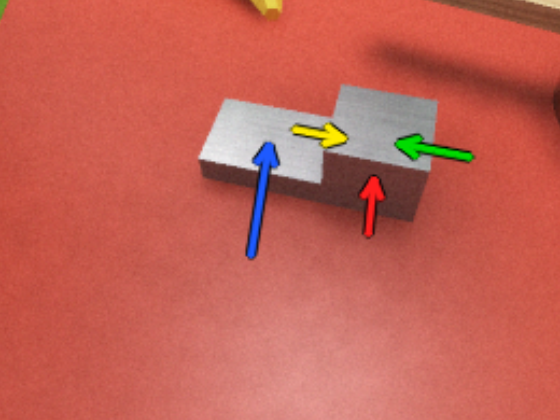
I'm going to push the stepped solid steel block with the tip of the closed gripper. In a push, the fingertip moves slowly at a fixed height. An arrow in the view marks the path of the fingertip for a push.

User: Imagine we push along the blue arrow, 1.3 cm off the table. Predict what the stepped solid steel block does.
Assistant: It slides, and turns clockwise by about 25° (seen from above).
